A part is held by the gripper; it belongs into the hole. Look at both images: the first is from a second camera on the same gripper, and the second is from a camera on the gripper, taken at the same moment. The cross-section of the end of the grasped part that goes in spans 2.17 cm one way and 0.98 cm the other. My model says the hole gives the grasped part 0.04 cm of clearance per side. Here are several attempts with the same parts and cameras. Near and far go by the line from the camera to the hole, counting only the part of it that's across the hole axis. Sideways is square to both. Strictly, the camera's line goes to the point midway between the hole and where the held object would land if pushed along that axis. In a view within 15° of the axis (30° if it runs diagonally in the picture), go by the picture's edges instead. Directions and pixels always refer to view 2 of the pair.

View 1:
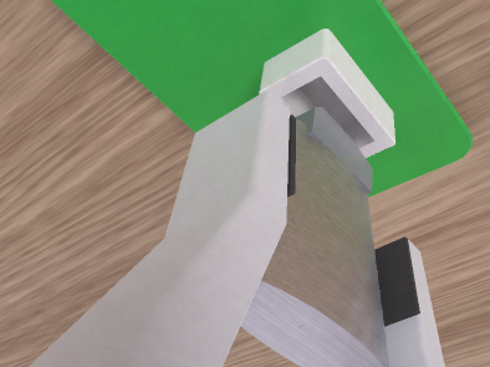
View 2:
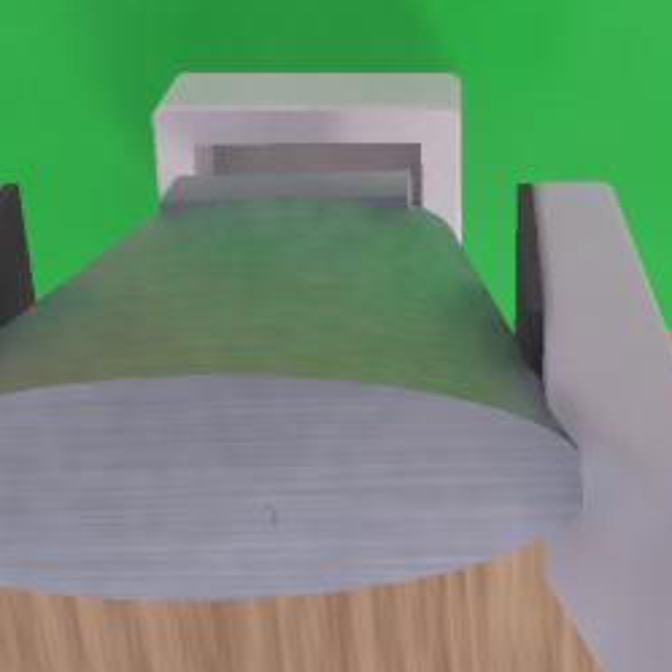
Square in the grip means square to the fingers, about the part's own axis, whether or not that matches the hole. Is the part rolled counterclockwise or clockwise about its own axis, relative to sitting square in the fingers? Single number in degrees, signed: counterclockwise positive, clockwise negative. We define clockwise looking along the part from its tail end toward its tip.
1
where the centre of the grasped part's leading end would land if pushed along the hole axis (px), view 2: (307, 190)

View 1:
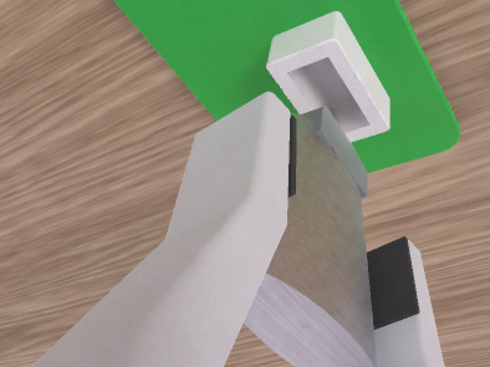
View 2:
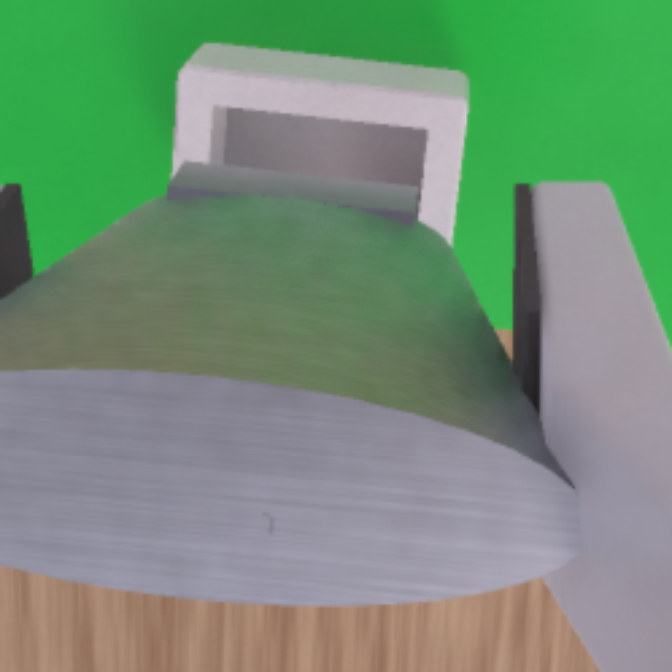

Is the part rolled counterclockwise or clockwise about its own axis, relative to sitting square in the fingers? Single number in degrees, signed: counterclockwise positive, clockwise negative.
-7
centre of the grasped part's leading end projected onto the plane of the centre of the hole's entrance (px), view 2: (316, 168)

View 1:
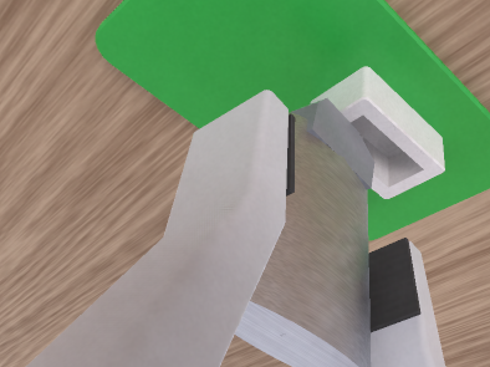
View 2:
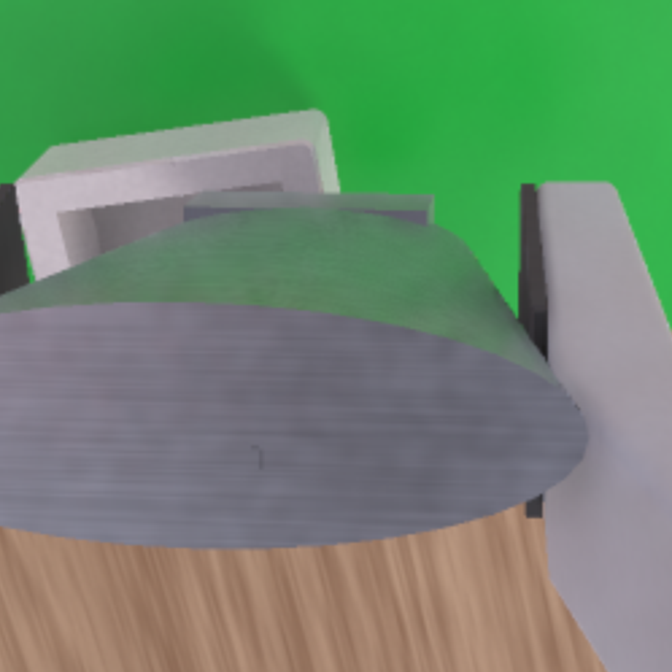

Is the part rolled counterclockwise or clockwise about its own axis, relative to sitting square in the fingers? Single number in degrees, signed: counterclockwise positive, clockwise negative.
0
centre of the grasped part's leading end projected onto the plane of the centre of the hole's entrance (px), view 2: (329, 226)

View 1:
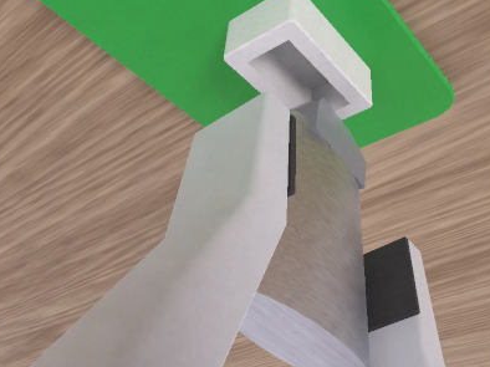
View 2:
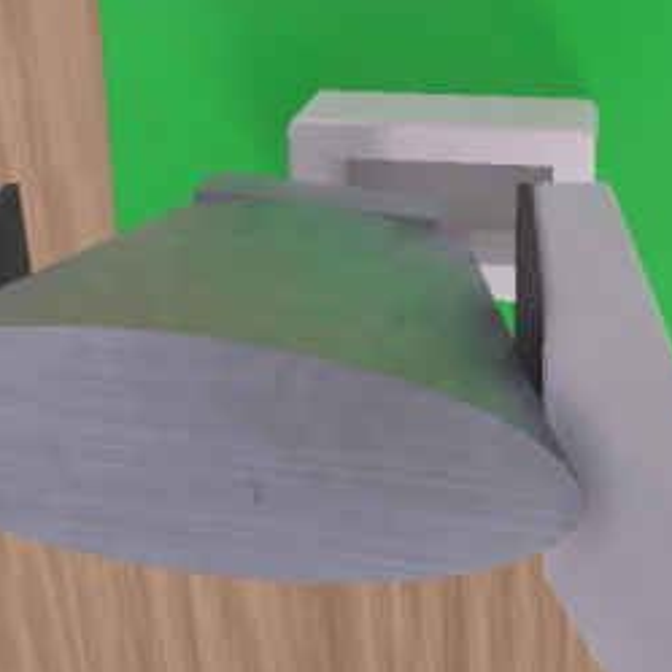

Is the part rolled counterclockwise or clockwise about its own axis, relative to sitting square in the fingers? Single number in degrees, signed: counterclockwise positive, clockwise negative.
-6
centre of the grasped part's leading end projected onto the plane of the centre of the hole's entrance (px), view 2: (341, 207)

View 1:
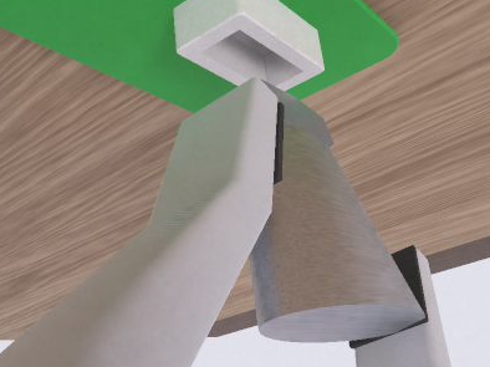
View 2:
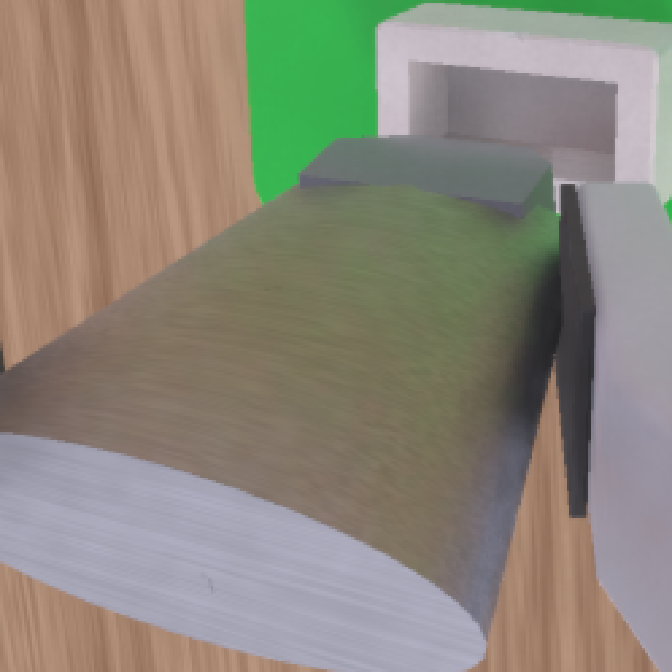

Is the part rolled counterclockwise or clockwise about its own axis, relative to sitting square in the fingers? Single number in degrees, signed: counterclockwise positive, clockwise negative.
7
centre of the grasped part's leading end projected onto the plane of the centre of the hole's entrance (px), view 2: (507, 140)
